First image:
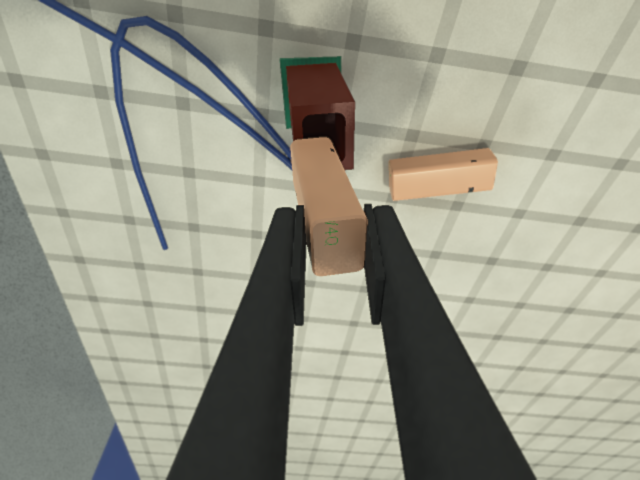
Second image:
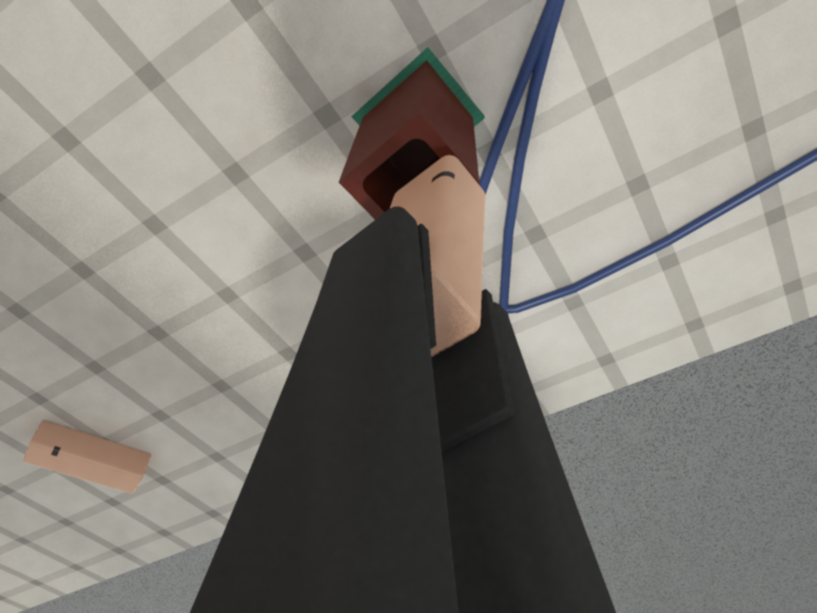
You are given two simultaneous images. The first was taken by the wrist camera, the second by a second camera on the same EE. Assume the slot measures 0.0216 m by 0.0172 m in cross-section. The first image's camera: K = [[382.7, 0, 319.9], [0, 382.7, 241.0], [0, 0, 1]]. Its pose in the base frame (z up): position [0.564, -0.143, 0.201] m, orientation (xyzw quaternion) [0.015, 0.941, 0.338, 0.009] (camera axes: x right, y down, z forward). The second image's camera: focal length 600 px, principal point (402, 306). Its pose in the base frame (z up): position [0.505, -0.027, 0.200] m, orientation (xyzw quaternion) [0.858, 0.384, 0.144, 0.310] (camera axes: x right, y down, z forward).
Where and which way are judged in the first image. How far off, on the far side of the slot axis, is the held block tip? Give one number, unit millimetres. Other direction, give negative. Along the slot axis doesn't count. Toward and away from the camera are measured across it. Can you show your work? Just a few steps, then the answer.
The first image: tip at (311, 162), slot at (324, 140)
The second image: tip at (439, 197), slot at (408, 182)
Let g be the gap along the axis, d the offset away from the first image's camera, and s the offset to the right in the first image
s ≈ -6.9 mm
In the first image it looks 7.0 mm out along the axis: 0.43 g + 0.9 d + 0.05 s = 7.0
In the second image it looks 2.5 mm out along the axis: 0.4 g - 0.78 d - 0.49 s = 2.5
Solving: g = 7.1 mm, d = 4.8 mm
=> 4.8
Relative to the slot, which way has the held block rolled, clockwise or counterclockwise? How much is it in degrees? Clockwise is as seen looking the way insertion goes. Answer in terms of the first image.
Clockwise, 1°
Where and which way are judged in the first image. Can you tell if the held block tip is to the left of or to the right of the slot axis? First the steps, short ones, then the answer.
Tip at (311, 162), slot at (324, 140)
Gap along the axis ≈ 7.0 mm
Pushed straight in, it lands at (310, 154)
Its miss has a component of 17.0 px left
Scale that way ≈ 2.46 px/mm
Offset = 17.0 / 2.46 = 6.9 mm
=> Left
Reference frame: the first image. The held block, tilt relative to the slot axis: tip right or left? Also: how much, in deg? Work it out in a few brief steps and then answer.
Tip at (311, 162)
50 mm back along its center line: (335, 235)
If it were straight, that would be at (326, 242)
The difference has a component of 10.2 px right
At about 3.39 px/mm, that's 10.2 / 3.39 = 3.0 mm
Its back end leans asin(3.0 / 50) = 3° that way, so its tip points left
=> Left, 3°
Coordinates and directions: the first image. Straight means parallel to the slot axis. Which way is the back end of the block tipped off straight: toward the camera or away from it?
The back end is tipped toward the camera.
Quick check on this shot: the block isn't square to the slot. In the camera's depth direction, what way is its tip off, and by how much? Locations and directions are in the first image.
Away from the camera, 2°
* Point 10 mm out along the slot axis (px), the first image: (327, 151)
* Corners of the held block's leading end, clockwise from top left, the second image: (393, 197), (450, 153), (486, 197), (428, 237)
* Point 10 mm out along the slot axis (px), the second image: (406, 198)
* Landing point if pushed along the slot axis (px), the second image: (439, 186)
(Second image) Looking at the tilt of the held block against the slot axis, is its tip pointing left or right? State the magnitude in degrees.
Right, 4°
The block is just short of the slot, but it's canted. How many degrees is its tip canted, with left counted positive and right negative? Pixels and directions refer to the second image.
-4°
